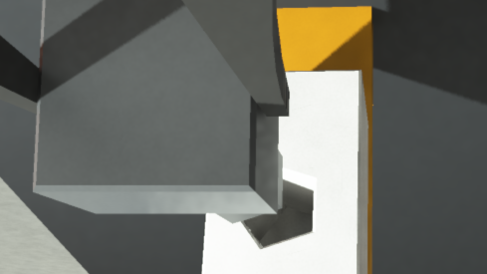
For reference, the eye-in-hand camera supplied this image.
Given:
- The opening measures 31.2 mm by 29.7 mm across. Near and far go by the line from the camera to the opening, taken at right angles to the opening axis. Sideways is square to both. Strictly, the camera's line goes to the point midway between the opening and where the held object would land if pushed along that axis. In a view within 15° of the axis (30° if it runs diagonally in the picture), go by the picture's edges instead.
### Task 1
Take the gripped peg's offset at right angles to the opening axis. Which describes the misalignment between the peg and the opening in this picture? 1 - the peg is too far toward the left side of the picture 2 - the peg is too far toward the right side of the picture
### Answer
1

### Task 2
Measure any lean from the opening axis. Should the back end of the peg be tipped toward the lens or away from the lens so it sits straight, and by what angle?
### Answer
Away from the lens, 9.5°

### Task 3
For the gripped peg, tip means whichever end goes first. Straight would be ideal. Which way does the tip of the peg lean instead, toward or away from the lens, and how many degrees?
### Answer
Away from the lens, 9.5°

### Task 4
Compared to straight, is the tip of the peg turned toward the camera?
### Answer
No
